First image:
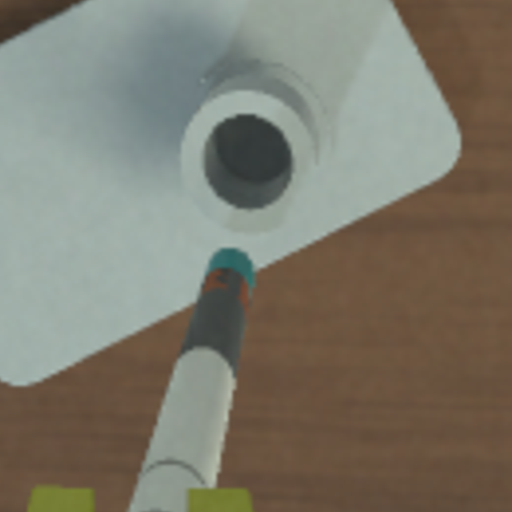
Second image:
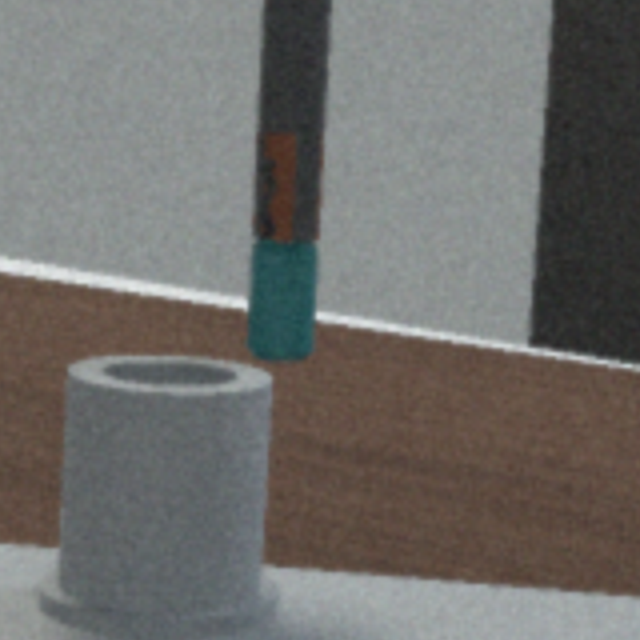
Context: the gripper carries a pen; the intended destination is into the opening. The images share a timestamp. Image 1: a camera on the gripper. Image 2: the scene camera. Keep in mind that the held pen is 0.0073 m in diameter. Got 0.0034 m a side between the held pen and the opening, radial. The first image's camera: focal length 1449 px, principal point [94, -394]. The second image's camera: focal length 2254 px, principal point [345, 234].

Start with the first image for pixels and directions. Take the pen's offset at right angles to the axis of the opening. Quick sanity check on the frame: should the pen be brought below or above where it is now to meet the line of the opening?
Above
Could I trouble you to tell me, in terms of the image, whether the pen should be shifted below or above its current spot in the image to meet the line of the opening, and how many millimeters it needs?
Above, 16.0 mm
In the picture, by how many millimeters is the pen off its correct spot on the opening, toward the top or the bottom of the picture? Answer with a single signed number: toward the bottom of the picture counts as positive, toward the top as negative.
+16.0 mm
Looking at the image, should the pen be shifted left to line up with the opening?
No
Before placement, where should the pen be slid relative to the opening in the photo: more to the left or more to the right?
It should be slid more to the right.
